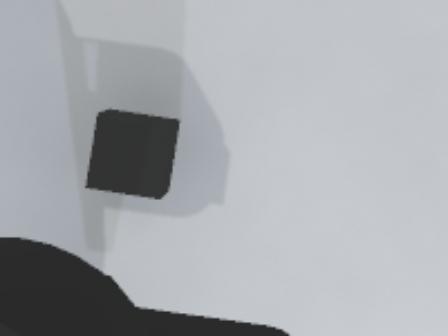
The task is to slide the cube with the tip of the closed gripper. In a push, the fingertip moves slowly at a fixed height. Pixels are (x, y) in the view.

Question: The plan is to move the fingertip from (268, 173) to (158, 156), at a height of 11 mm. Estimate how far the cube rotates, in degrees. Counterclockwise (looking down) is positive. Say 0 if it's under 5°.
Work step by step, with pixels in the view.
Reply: In the view, it goes mostly left.
The center of mass is at (134, 152).
The push's line passes through the center of mass.
Pushing left, through the center of mass, slides it with almost no turn.
Answer: 0
